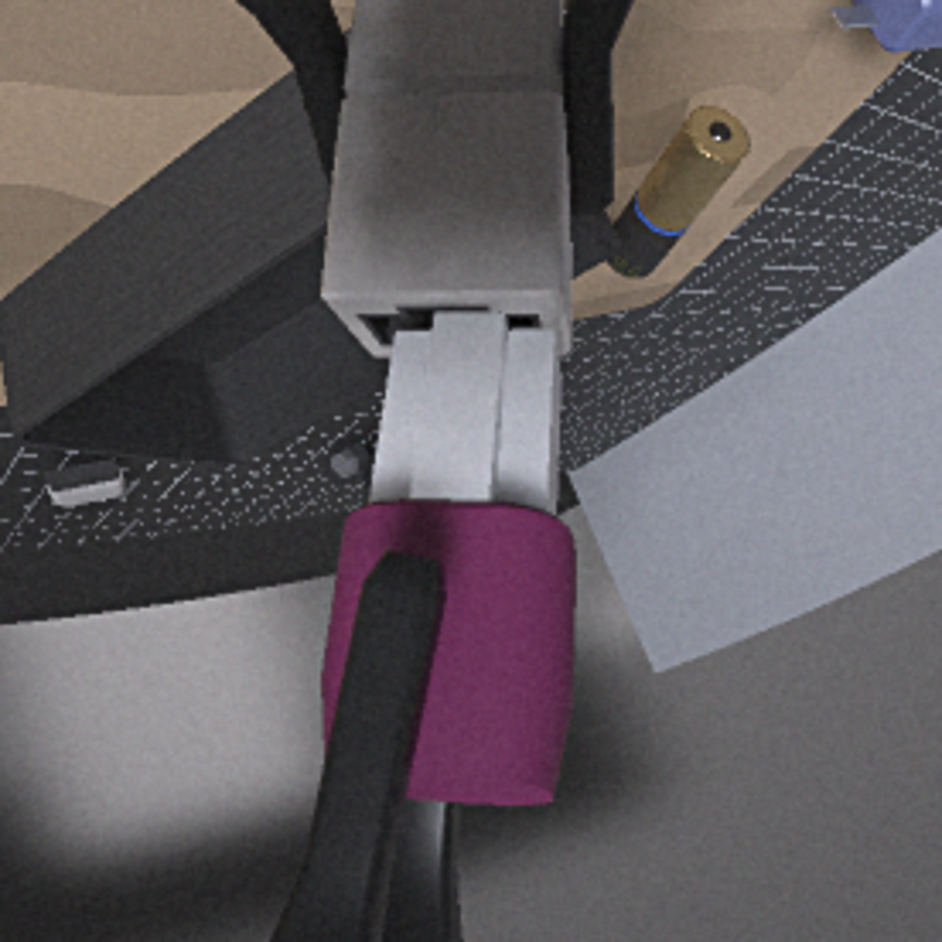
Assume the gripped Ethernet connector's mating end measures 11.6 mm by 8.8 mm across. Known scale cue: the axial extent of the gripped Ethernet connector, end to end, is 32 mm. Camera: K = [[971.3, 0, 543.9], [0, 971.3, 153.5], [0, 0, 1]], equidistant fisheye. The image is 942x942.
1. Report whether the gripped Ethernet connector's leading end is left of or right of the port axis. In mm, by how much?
2.0 mm right

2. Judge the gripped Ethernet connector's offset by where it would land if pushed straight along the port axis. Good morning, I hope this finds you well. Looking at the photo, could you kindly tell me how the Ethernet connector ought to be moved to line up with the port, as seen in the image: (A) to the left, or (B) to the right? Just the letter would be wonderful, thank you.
A

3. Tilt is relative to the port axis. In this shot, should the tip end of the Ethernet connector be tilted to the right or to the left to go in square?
It should be tilted to the left.

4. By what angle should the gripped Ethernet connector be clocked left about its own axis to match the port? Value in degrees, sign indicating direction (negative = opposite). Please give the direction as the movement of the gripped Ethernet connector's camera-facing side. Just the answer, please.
-2

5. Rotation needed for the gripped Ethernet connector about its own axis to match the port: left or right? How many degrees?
2 degrees right

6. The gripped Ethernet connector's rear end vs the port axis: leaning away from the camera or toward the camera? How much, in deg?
19 degrees toward

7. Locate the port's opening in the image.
(454, 331)

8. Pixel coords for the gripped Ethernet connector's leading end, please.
(480, 353)

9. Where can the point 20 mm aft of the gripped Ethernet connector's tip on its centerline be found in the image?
(456, 607)

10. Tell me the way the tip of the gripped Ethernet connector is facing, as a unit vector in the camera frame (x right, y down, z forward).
[0.04, -0.70, 0.72]

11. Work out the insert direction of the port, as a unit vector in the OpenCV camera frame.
[0.01, -0.89, 0.45]

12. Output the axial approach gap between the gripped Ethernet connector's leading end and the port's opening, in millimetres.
1.9

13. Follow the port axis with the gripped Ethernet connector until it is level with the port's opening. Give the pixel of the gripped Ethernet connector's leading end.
(481, 329)

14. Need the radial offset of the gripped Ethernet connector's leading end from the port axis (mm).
2.1
